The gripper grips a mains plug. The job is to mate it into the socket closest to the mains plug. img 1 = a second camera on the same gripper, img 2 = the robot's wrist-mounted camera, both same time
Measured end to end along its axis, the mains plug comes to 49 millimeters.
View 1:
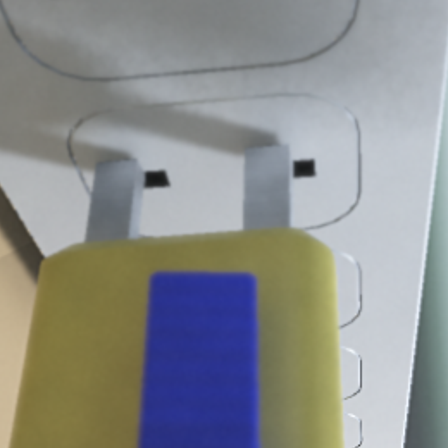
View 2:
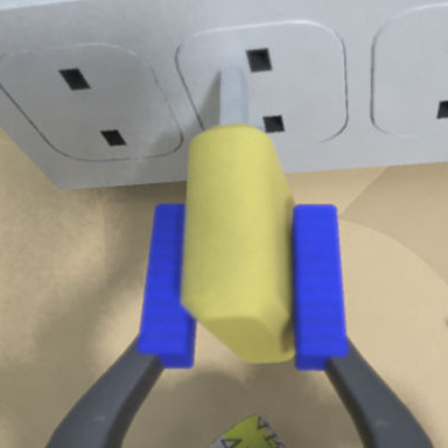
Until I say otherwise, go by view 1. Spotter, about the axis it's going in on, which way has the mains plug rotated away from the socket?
Counterclockwise
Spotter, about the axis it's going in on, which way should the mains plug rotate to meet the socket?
Clockwise
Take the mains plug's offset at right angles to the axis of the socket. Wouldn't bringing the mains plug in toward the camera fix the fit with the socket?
No
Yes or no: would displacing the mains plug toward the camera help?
No
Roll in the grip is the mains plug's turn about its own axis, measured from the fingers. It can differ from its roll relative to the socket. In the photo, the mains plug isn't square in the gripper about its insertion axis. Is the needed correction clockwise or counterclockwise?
Clockwise
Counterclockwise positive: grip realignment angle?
-11°
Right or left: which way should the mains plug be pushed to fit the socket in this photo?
It should be pushed to the right.
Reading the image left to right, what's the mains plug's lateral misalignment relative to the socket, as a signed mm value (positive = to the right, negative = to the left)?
-3.7 mm
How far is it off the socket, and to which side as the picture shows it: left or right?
3.7 mm to the left
